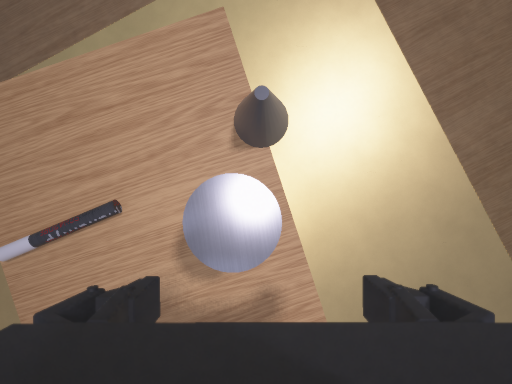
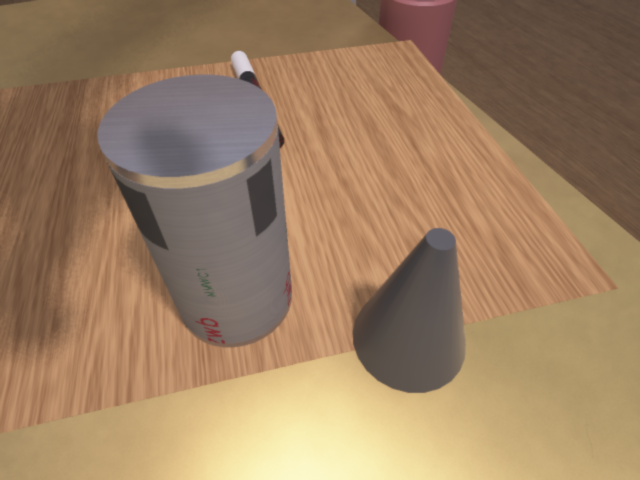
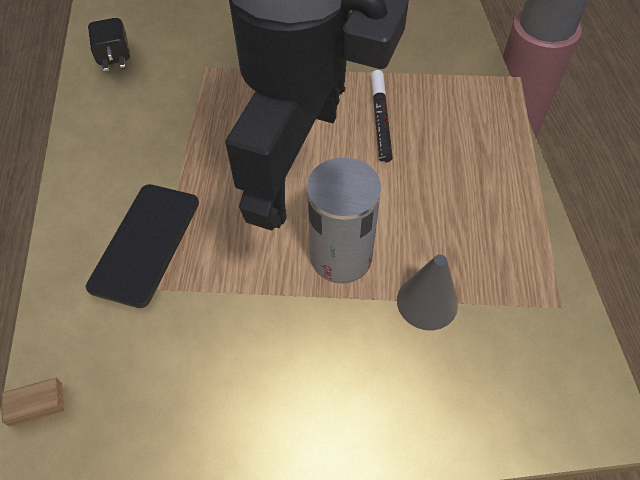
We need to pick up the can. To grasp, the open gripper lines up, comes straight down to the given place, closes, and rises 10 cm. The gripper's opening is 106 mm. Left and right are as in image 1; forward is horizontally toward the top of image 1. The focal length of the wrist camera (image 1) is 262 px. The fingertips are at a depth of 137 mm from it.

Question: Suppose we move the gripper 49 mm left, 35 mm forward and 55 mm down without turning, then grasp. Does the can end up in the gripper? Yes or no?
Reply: No
